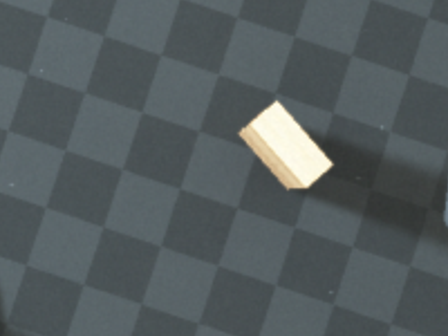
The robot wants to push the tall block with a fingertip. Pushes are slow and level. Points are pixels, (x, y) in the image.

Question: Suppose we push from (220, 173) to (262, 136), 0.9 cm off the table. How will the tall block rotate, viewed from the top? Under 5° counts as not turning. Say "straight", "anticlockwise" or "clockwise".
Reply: clockwise
